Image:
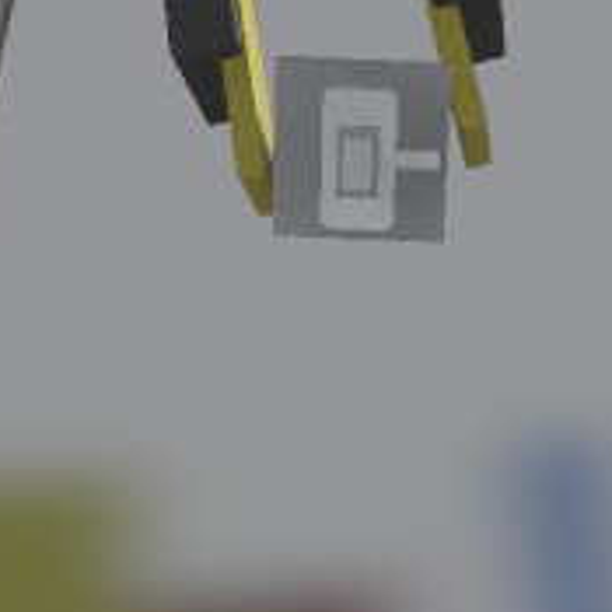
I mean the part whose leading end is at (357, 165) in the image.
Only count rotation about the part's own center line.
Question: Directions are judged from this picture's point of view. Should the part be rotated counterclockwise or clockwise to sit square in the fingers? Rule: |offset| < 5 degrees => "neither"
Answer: Counterclockwise
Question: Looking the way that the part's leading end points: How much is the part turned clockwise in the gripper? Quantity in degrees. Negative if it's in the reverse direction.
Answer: -15.3
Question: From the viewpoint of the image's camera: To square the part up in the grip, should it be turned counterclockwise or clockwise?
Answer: Counterclockwise
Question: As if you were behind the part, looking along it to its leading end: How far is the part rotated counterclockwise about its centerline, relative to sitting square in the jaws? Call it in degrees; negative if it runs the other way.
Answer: 15.3
